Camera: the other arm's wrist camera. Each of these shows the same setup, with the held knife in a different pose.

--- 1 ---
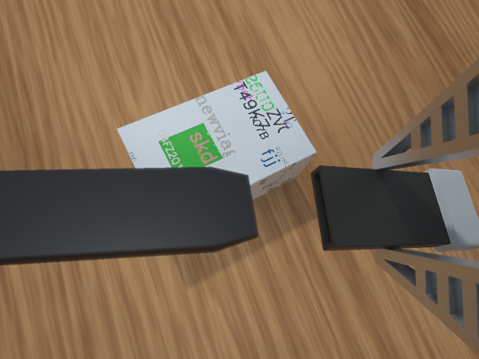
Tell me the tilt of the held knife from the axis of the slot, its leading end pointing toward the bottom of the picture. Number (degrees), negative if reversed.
-3

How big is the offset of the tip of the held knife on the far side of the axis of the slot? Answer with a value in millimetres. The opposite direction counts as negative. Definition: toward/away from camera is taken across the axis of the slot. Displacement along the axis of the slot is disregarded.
-18

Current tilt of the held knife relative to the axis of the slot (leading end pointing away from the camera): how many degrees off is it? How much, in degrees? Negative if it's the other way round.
-10

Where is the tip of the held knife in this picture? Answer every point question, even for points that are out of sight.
(252, 203)

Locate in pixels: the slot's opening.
(321, 207)

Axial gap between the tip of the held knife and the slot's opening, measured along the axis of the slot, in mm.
27 mm

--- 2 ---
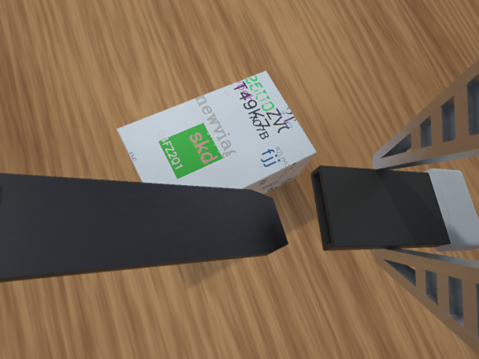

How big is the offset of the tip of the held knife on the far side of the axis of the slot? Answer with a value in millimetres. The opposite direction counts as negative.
+9

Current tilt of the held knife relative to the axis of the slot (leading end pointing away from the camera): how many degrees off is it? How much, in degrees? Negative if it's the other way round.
+19

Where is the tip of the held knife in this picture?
(279, 220)

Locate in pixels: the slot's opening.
(321, 207)

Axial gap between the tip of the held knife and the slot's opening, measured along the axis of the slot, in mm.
9 mm

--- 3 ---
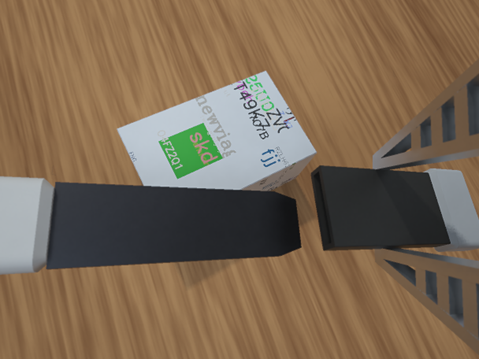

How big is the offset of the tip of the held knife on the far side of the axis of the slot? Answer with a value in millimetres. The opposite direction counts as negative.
+12

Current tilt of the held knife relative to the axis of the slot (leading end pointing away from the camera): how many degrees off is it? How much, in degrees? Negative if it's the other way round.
+6

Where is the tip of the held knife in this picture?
(297, 223)

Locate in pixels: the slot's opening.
(321, 207)

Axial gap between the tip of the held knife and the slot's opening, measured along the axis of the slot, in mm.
2 mm

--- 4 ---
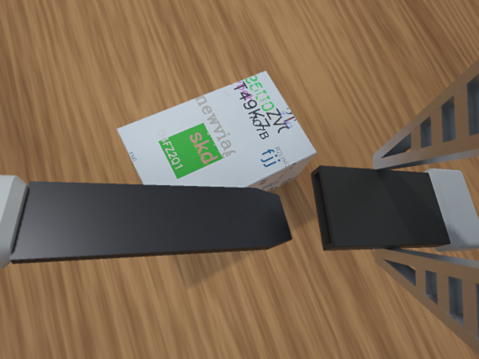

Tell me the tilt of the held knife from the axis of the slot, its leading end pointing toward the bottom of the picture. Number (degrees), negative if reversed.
-1

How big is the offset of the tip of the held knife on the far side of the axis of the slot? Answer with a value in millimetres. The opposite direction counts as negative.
+9

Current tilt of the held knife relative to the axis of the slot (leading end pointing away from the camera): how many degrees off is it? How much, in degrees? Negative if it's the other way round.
+4

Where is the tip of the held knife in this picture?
(284, 216)

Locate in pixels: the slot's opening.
(321, 207)

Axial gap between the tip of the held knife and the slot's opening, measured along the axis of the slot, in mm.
7 mm
